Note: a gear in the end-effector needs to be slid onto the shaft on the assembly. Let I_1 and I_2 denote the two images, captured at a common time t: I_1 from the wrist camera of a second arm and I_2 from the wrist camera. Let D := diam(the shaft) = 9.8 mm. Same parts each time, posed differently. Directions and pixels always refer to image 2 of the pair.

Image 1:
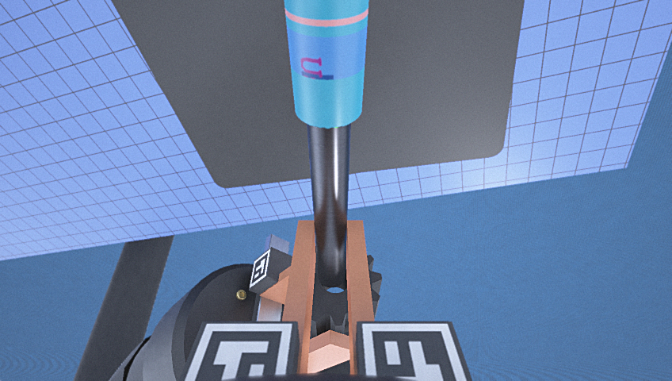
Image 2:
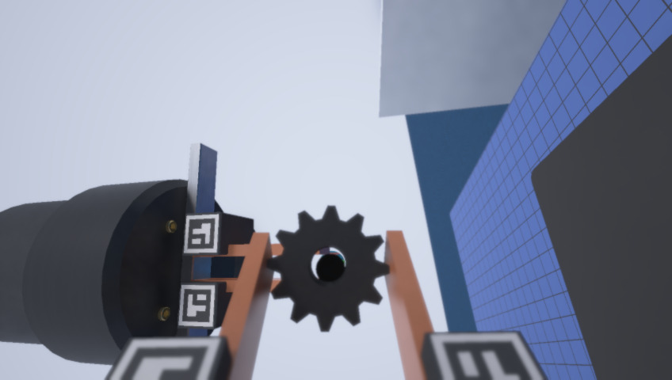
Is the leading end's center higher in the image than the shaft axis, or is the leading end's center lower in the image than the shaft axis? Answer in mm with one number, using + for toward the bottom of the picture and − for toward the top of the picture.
-1

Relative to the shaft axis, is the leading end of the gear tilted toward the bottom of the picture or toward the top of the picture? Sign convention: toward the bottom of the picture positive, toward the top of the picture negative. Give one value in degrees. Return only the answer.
0

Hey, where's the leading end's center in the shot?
(328, 264)

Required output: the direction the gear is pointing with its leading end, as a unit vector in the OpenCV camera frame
[-0.02, 0.19, 0.98]

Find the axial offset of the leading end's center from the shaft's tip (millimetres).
2 mm

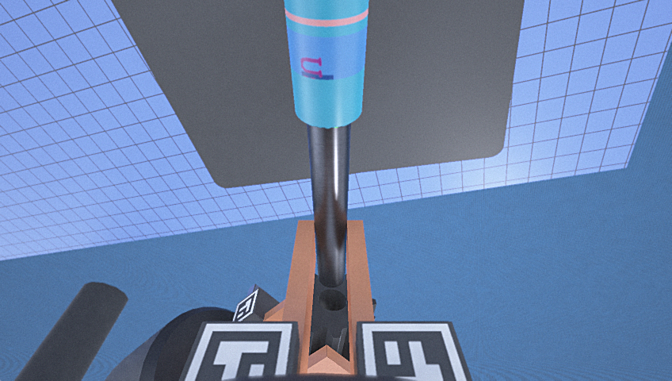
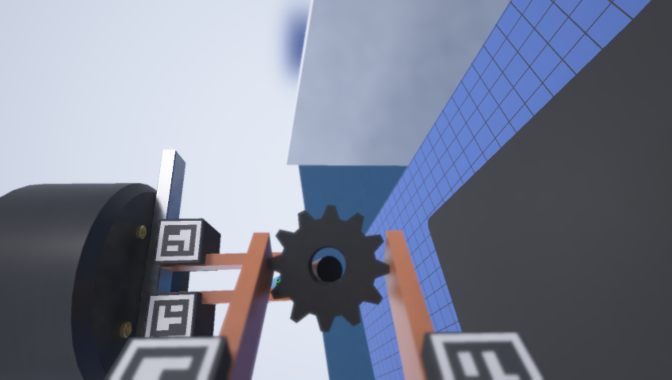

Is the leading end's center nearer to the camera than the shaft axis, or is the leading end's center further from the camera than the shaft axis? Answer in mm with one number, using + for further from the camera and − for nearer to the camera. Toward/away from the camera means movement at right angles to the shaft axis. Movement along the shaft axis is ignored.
-4

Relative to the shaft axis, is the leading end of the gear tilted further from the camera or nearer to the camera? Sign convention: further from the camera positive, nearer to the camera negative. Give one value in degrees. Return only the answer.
+21

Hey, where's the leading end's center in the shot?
(328, 264)

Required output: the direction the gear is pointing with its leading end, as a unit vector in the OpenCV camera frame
[-0.01, 0.20, 0.98]

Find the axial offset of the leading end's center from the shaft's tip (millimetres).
11 mm

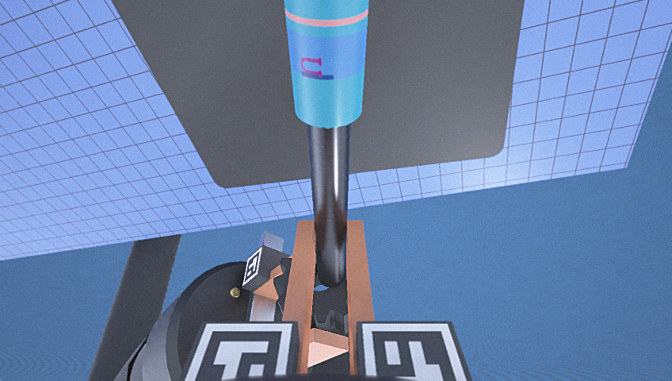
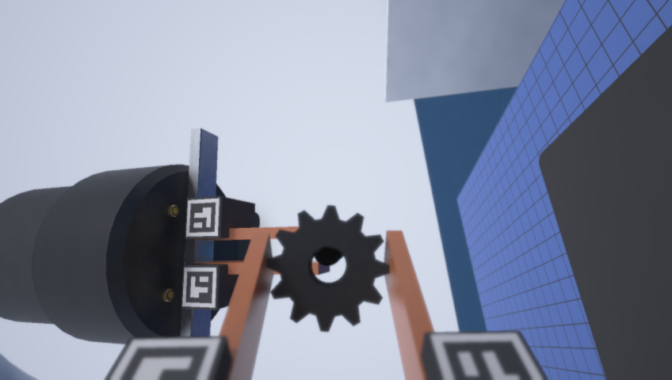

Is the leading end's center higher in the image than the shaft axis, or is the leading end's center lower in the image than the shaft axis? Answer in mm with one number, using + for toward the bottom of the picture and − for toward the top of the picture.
+4

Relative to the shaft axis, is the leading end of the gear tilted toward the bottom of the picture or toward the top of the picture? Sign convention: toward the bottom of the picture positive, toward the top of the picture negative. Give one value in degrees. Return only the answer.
+2

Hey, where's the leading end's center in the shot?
(328, 264)

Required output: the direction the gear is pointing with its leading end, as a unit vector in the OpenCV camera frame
[-0.01, 0.20, 0.98]

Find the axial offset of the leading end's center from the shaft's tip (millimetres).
2 mm

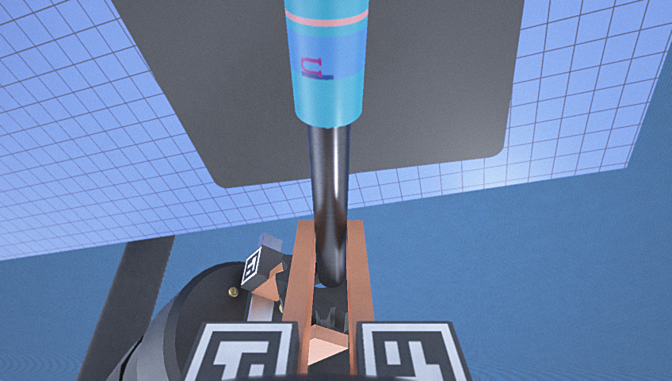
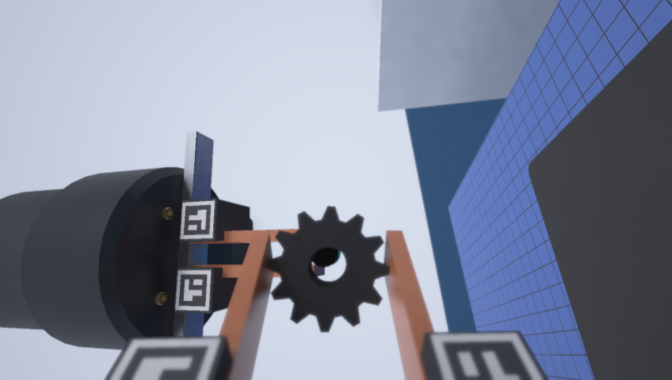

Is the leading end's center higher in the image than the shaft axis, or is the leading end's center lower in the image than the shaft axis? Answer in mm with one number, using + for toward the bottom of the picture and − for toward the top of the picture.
+4

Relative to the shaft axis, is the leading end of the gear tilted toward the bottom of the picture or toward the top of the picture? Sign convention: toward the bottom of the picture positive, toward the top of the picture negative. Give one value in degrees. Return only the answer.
-1

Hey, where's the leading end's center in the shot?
(328, 263)

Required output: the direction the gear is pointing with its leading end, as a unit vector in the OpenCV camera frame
[-0.01, 0.16, 0.99]

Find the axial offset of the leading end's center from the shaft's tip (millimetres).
2 mm
